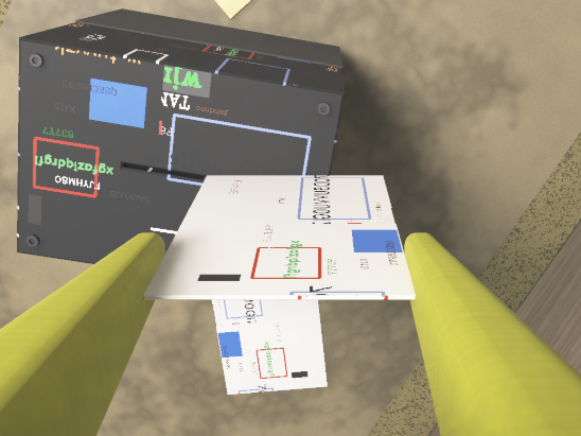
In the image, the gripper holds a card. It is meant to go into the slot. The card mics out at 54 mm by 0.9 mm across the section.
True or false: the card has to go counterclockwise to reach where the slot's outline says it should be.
False.
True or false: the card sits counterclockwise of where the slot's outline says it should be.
True.
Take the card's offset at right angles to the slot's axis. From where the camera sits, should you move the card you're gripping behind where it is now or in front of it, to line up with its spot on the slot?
Behind
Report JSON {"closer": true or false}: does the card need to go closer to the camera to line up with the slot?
{"closer": false}
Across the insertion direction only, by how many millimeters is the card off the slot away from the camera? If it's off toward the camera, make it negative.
-10.1 mm
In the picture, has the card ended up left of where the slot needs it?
No
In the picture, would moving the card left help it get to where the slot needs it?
Yes
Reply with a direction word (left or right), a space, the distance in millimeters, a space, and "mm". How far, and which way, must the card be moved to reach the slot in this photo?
left 24.3 mm
